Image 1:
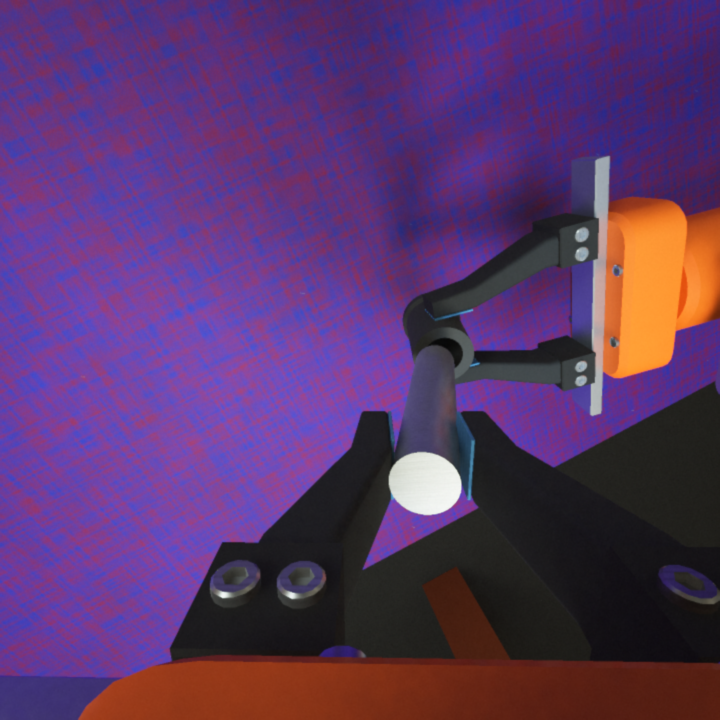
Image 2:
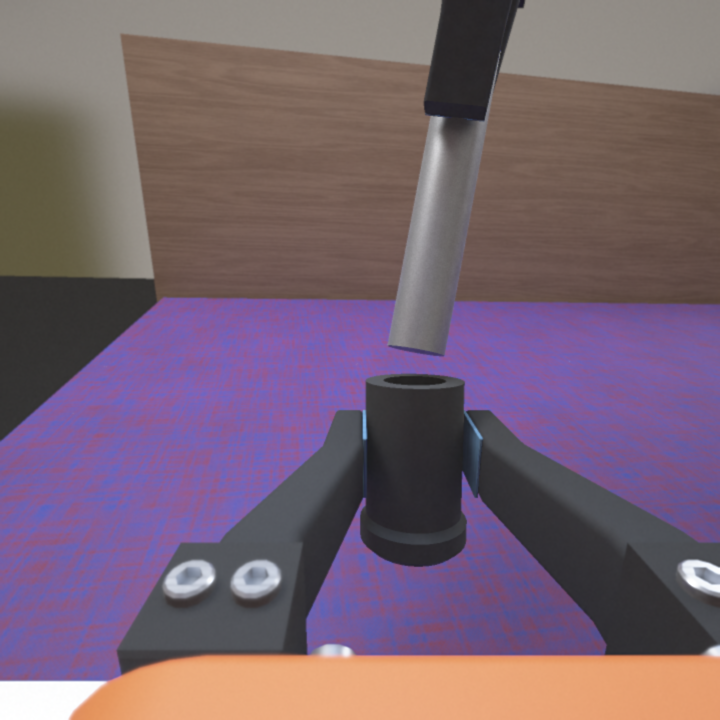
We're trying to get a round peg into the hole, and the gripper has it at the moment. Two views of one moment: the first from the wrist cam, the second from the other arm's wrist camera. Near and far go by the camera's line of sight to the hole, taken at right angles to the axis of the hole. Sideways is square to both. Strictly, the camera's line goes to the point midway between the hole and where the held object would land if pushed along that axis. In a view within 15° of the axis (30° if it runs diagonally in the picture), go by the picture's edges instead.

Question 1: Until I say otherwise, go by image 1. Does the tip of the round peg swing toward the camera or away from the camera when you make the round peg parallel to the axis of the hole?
toward
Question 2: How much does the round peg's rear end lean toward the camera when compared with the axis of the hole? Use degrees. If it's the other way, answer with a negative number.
12
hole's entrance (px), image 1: (443, 355)
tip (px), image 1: (434, 363)
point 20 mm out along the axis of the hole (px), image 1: (451, 378)
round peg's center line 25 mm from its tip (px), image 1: (432, 385)
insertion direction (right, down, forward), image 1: [0.02, -0.45, 0.89]
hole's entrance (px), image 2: (414, 380)
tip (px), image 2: (415, 350)
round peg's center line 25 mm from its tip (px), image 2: (432, 263)
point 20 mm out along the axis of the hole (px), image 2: (415, 305)
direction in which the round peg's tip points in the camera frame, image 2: [-0.19, 0.98, -0.03]
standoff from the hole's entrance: 7.6 mm
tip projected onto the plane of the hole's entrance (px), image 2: (415, 377)
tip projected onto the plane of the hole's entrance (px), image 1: (432, 355)
